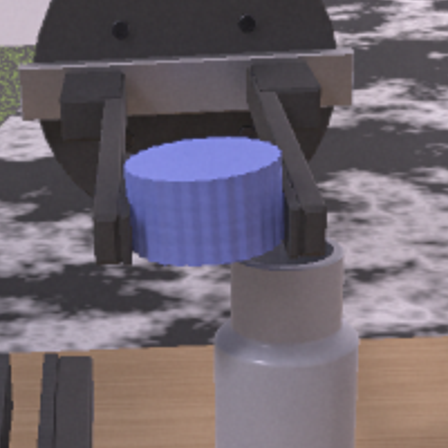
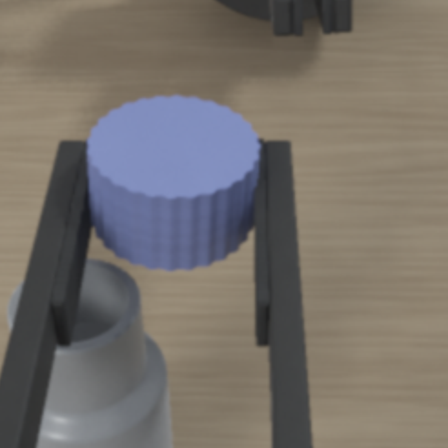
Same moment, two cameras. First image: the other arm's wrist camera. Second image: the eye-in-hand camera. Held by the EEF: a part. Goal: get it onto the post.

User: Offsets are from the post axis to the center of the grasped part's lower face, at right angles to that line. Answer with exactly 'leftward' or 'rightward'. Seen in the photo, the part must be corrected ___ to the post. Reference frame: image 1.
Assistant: rightward
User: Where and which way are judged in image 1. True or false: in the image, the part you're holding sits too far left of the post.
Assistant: True
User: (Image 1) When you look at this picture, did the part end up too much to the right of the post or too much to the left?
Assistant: left
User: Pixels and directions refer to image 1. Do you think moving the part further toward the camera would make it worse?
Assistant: Yes
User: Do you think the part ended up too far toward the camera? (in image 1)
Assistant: Yes
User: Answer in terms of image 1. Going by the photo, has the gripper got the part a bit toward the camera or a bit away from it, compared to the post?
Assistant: A bit toward the camera, 15.4 mm.
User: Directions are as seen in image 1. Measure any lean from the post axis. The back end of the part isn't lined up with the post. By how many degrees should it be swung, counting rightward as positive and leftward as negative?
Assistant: +3.0°
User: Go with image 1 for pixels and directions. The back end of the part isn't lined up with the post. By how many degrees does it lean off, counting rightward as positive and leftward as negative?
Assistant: -3.0°
